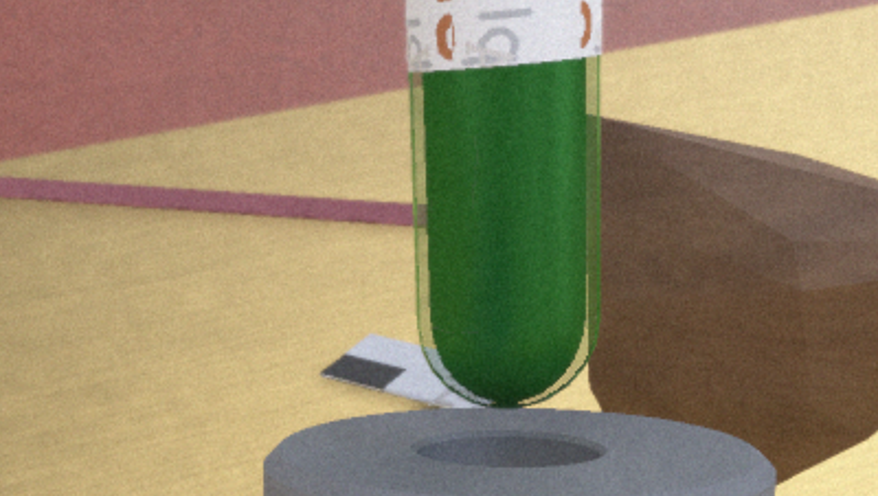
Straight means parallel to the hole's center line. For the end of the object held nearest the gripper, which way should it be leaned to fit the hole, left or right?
right
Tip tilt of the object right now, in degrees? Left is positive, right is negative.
-2.6°
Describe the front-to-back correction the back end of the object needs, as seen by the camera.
Leaning away from the camera
